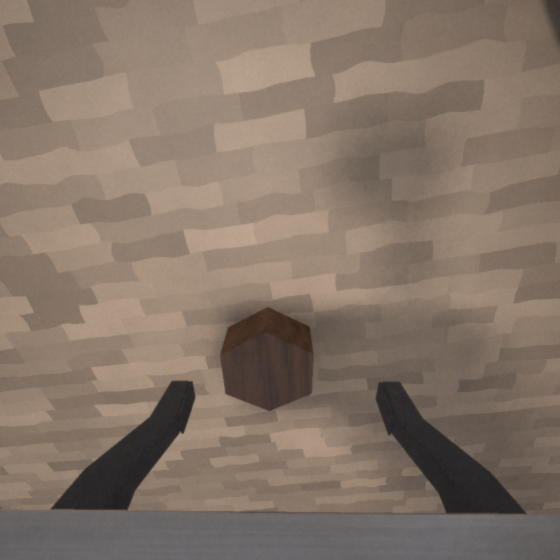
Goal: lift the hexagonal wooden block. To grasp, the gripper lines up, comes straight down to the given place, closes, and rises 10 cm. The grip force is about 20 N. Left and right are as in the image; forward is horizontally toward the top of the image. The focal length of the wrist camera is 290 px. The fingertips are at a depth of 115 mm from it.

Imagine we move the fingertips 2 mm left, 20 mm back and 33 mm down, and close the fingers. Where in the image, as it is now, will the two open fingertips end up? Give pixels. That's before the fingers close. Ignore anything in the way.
(212, 367) and (348, 367)

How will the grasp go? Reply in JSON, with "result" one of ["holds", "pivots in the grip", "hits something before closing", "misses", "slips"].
{"result": "holds"}

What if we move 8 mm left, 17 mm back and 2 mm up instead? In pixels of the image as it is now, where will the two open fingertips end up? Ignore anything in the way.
(179, 423) and (353, 424)

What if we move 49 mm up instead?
(139, 546) and (435, 549)

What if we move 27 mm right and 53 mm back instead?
(266, 470) and (418, 472)

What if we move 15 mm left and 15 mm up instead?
(141, 421) and (347, 422)

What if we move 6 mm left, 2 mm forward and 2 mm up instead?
(177, 390) and (364, 391)

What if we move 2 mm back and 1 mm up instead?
(194, 394) and (377, 395)
